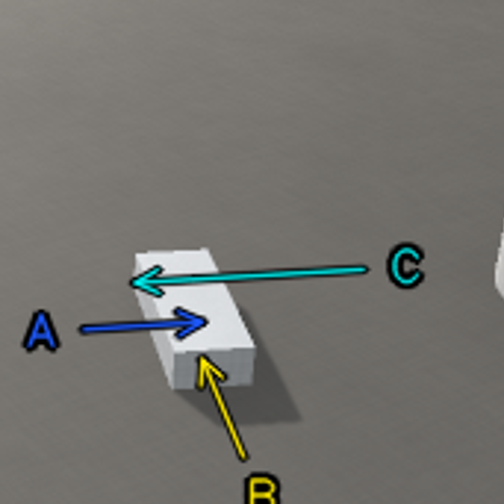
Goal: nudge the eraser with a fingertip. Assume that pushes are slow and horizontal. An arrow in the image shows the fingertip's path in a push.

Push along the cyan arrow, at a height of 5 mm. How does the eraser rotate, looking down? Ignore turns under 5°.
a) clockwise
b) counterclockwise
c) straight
b
